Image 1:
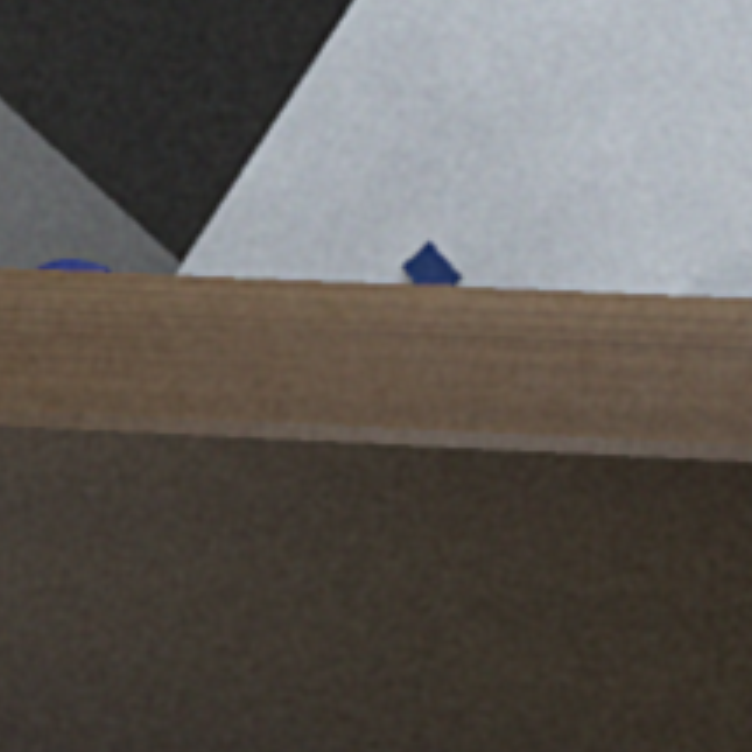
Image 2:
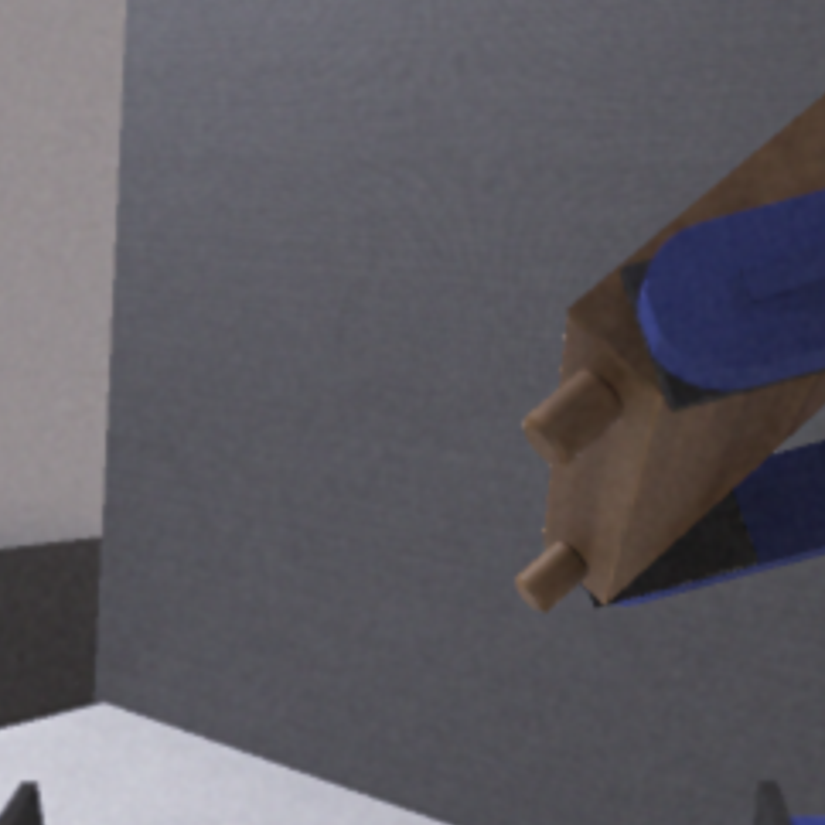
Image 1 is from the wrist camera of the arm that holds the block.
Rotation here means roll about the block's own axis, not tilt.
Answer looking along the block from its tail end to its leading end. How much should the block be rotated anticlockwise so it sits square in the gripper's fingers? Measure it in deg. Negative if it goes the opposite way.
2.3

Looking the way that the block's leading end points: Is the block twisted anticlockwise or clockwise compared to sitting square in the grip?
clockwise

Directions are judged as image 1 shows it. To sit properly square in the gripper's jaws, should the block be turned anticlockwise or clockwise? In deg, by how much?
anticlockwise, 2.3 degrees
